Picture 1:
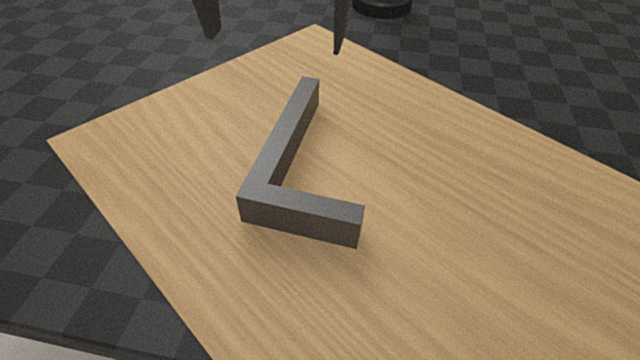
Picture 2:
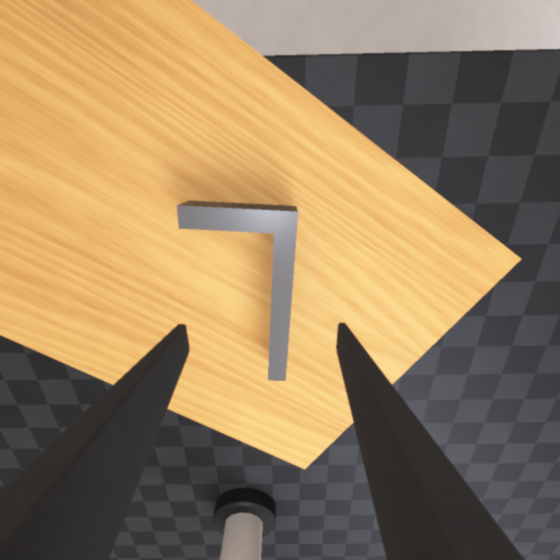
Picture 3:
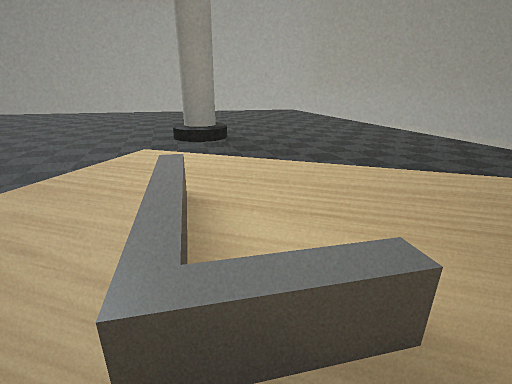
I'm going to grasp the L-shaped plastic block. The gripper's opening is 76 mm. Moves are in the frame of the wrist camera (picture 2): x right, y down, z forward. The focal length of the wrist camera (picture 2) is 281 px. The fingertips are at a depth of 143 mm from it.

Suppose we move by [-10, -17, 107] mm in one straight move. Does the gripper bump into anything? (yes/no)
no
